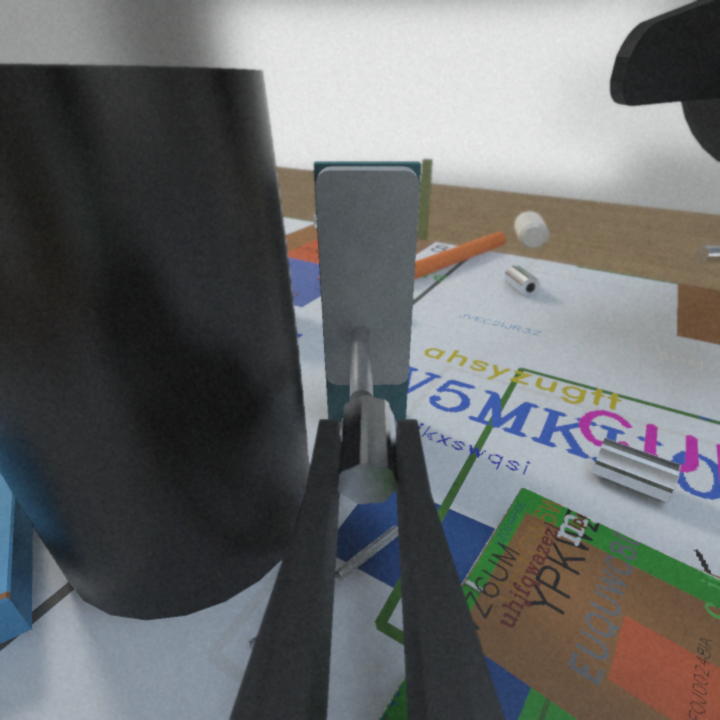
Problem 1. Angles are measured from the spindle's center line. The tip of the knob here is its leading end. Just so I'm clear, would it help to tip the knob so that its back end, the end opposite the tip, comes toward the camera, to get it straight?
Yes
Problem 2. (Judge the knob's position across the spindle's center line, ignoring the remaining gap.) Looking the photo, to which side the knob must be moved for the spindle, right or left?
Left
